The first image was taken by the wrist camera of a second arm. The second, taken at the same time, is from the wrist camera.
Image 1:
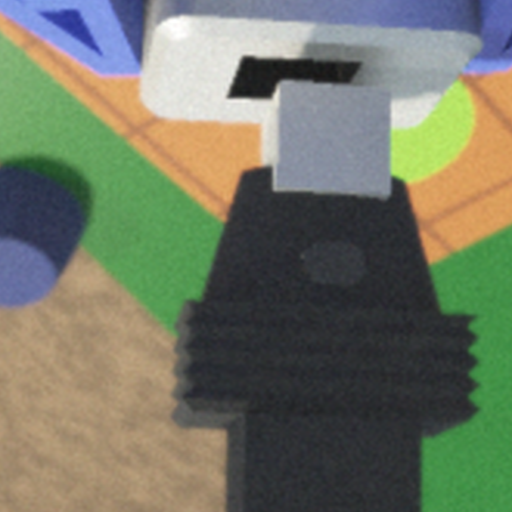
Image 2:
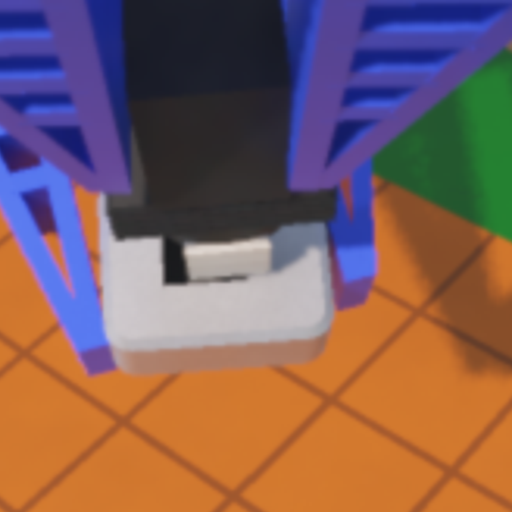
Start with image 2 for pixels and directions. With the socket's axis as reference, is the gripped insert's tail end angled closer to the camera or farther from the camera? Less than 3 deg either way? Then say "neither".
neither
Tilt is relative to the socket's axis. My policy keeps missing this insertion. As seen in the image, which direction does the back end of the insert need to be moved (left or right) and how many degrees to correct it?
Right, 2 degrees
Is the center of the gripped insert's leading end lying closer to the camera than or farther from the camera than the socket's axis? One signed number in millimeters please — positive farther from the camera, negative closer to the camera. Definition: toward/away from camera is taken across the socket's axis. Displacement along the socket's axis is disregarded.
-0.3
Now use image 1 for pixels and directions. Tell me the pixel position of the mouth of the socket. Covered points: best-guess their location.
(292, 80)
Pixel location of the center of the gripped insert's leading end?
(324, 102)
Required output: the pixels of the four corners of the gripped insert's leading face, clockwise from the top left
(281, 80), (387, 88), (364, 123), (266, 115)
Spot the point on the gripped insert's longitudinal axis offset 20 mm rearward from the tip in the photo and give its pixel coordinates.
(322, 288)
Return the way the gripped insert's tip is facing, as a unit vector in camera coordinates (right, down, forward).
[0.01, -0.93, 0.37]
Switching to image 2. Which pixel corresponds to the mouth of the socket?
(202, 243)
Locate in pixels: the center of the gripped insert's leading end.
(227, 239)
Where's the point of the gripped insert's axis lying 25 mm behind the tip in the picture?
(219, 174)
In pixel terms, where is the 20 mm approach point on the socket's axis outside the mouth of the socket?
(200, 193)
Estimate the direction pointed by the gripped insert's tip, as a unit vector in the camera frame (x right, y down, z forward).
[0.02, 0.36, 0.93]
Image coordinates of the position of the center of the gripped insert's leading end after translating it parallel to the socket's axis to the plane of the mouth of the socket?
(227, 244)
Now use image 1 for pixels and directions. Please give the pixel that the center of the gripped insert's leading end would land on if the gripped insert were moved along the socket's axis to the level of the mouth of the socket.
(324, 83)
